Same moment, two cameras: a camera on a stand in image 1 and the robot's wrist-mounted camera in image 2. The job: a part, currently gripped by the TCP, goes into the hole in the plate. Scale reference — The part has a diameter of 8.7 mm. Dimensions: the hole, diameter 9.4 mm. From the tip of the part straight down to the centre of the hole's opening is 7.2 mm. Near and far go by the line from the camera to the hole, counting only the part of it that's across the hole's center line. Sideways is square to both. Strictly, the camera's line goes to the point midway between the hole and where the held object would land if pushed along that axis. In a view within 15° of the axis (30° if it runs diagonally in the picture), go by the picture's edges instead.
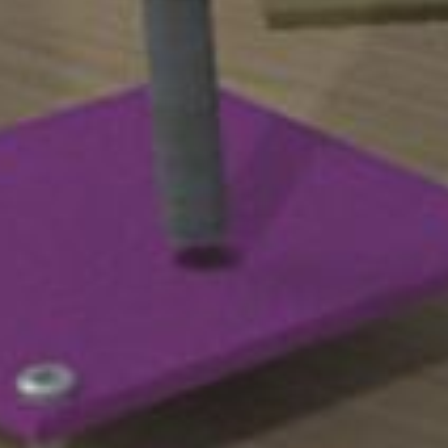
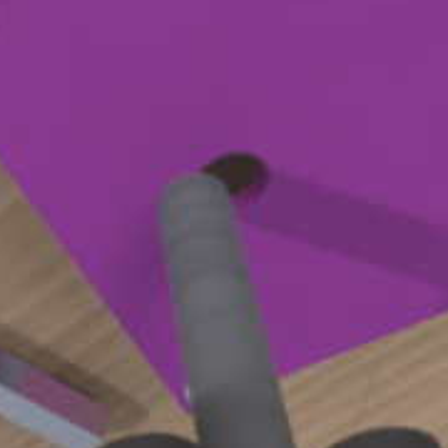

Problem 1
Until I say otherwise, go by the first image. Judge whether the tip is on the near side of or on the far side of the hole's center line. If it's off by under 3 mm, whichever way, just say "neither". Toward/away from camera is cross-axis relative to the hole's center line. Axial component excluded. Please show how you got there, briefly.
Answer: The first image: tip at (196, 229), hole at (210, 257)
The second image: tip at (193, 204), hole at (231, 184)
Let g be the gap along the axis, d the offset away from the first image's camera, and s the offset to the right in the first image
s ≈ -1.9 mm
In the first image it looks 3.7 mm out along the axis: 0.91 g + 0.41 d = 3.7
In the second image it looks -5.0 mm across the axis (right is positive): 0.85 d - 0.52 s = -5.0
Solving: g = 7.2 mm, d = -7.0 mm
Answer: Near side
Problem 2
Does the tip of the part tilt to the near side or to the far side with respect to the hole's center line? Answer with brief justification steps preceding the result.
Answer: If it were straight, the part would be seen about 66° from end-on
It's seen about 62° from end-on
Its back end leans 66 - 62 = 4° to the near side, so its tip points to the far side
Answer: Far side
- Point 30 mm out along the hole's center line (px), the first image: (209, 47)
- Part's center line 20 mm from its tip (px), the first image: (184, 92)
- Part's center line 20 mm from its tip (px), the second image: (215, 308)
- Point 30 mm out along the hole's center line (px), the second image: (286, 351)
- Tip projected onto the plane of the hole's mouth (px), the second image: (183, 169)
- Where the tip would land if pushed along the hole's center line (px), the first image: (196, 280)
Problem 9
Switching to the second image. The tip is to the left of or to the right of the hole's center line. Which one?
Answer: Left
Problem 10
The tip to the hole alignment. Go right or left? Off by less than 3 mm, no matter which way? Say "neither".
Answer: Right
